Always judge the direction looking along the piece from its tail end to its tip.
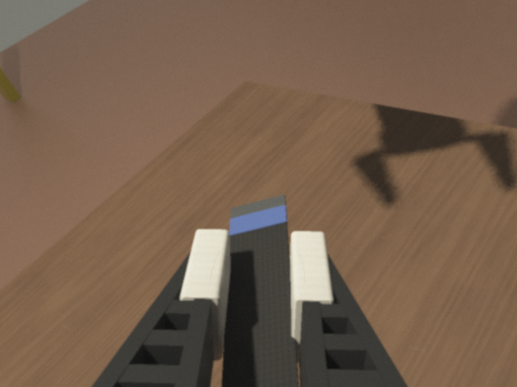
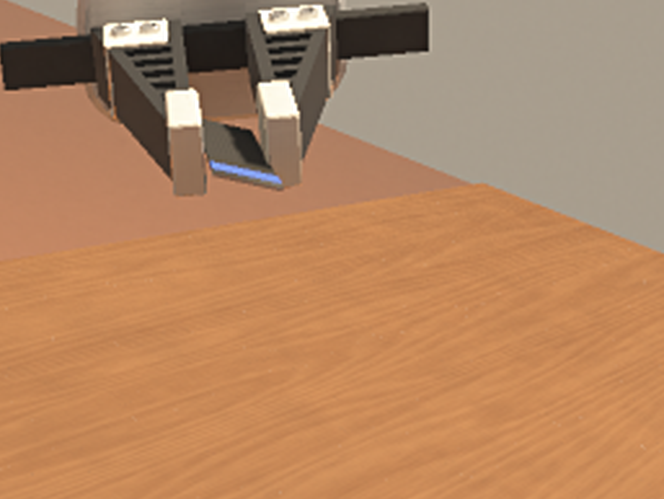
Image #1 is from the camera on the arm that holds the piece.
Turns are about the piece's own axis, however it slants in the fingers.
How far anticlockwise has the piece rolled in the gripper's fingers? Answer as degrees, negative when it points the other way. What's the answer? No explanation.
19

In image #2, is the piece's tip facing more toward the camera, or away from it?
toward

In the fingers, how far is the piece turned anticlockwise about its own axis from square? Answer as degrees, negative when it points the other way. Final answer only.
19
